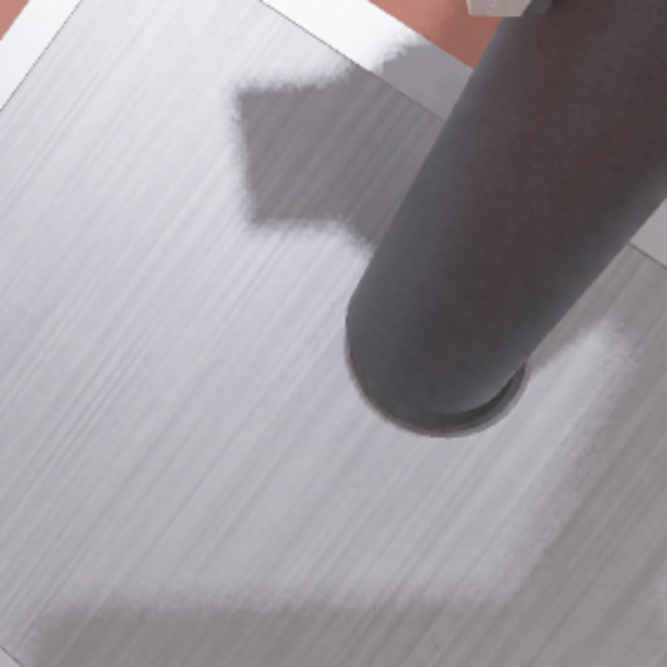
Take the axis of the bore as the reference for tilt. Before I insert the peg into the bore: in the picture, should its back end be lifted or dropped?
Dropped

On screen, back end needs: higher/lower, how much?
Lower, 28.4°

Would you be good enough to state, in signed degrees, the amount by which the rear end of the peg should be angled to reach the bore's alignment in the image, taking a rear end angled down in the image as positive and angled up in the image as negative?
+28.4°

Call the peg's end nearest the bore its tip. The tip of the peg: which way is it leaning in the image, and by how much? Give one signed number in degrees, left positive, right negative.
12.1°

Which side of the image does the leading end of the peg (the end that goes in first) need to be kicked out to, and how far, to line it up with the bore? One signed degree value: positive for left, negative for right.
-12.1°

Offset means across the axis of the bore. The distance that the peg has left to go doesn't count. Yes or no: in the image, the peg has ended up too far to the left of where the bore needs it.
Yes

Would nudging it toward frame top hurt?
Yes

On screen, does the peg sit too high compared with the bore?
Yes
